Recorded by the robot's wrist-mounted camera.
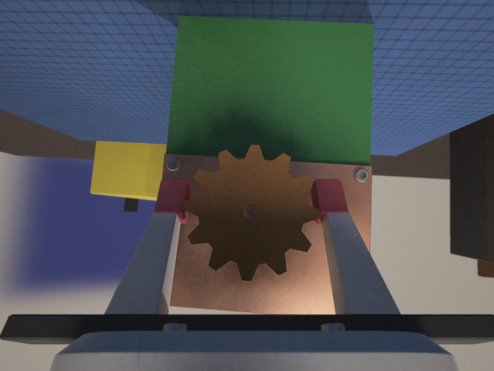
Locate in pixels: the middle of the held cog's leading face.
x=251, y=211
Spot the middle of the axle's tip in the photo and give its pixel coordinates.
x=250, y=217
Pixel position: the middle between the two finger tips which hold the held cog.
x=250, y=185
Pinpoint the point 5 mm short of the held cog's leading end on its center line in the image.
x=251, y=210
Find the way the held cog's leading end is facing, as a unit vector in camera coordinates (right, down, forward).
[0.02, 0.19, 0.98]
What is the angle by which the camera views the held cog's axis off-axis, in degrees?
5
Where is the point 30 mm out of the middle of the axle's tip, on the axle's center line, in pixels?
x=249, y=219
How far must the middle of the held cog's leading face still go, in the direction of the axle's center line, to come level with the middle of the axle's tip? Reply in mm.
Can't tell exactly from nearly end-on: probably 0 to 12 mm. A side view would help.
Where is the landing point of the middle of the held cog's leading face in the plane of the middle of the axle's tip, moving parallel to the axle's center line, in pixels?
x=251, y=211
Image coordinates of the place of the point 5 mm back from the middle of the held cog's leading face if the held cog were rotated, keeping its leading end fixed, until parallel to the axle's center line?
x=251, y=211
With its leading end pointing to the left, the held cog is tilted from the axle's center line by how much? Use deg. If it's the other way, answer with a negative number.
1
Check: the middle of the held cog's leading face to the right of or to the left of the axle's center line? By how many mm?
0.1 mm right
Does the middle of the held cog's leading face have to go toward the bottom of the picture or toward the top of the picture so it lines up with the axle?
down
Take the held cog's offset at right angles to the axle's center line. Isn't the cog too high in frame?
Yes
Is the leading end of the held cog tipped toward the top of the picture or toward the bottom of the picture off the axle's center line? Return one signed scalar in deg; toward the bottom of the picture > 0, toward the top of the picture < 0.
5
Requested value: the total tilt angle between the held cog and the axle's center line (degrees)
5
